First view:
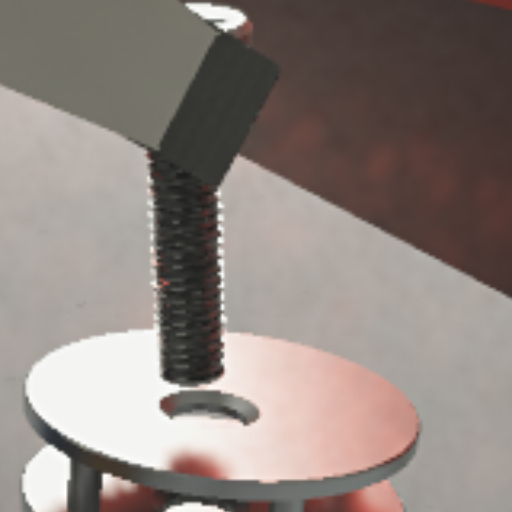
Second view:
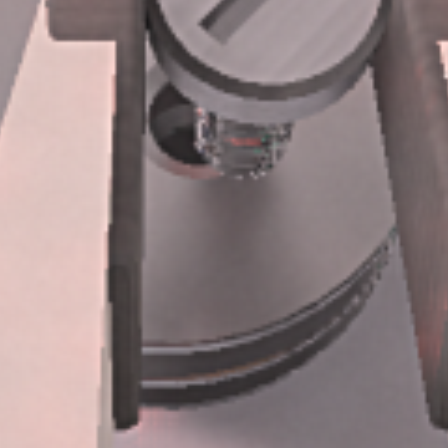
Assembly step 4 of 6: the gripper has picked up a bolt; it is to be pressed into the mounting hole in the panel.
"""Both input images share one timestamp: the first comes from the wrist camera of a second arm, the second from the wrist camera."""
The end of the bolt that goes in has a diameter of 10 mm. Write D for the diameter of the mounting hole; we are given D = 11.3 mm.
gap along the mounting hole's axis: 7.5 mm
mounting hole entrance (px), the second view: x=198, y=113
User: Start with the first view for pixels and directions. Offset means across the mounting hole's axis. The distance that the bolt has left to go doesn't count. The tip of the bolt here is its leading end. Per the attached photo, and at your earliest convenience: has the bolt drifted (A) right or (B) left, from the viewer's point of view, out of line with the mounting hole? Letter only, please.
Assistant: B
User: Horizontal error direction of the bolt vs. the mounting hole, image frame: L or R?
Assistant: L
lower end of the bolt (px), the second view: x=240, y=133
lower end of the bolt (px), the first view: x=191, y=373
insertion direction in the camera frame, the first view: [-0.11, 0.86, 0.51]
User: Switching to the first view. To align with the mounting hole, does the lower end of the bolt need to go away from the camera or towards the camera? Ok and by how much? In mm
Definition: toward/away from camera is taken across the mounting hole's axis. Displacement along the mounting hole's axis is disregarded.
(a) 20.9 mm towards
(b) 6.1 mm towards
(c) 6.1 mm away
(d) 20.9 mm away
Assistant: c
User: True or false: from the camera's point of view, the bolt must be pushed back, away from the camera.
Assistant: True
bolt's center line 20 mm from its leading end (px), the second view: x=250, y=80
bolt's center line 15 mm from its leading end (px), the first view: x=187, y=272
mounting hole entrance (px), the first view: x=209, y=408
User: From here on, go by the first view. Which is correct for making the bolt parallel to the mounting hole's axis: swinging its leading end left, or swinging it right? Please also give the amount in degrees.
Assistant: 7° left
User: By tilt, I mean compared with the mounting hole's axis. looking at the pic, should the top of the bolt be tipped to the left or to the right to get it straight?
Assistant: right
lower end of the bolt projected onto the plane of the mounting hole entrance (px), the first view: x=187, y=422
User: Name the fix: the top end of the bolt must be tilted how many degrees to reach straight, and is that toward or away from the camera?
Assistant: 3 degrees away from the camera
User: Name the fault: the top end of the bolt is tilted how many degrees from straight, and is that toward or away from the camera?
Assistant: 3 degrees toward the camera
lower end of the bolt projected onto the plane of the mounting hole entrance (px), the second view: x=238, y=159
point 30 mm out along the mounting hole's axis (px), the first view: x=228, y=207
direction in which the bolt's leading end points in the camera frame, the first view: [0.00, 0.83, 0.56]
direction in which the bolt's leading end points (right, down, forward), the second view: [0.00, 0.33, 0.94]
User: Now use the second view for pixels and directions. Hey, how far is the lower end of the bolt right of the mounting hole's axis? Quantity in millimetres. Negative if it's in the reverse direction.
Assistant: 4.7
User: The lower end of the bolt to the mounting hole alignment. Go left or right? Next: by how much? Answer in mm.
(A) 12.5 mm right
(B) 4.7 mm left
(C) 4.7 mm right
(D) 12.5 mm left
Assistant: B
